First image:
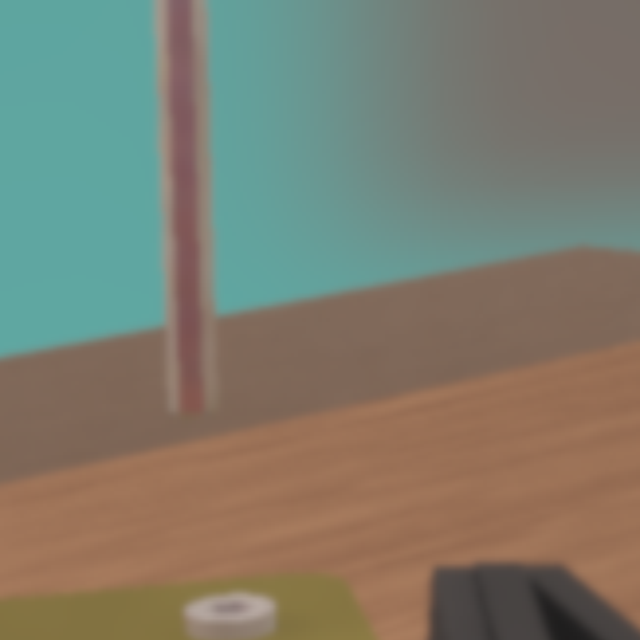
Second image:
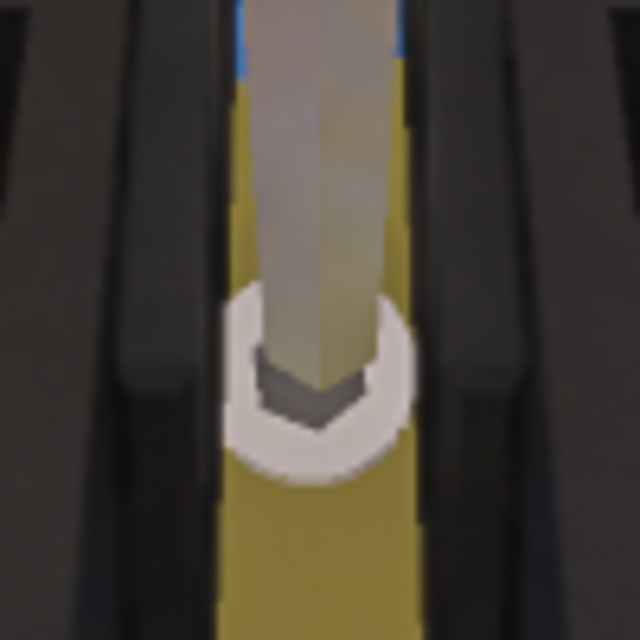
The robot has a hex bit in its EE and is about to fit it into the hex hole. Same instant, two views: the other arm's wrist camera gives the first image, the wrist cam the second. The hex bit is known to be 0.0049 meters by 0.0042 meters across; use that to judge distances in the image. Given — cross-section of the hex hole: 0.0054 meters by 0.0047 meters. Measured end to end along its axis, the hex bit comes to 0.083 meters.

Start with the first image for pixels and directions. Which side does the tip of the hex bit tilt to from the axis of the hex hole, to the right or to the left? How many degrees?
left, 2.2 degrees
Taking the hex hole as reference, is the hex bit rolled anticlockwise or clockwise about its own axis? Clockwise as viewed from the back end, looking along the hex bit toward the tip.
clockwise
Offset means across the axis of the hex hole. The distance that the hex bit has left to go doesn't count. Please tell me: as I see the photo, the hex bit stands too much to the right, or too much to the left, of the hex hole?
Too much to the left
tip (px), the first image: (193, 413)
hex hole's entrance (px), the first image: (229, 608)
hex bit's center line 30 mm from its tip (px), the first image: (183, 103)
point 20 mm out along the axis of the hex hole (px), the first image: (217, 415)
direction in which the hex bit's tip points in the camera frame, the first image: [0.04, 0.95, 0.31]
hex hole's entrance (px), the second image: (309, 371)
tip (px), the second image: (321, 329)
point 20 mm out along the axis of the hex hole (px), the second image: (308, 271)
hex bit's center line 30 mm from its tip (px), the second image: (320, 95)
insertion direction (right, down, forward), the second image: [0.00, 0.35, 0.94]
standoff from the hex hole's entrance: 20 mm
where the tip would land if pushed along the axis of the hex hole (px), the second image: (320, 424)
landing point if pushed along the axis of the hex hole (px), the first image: (206, 610)
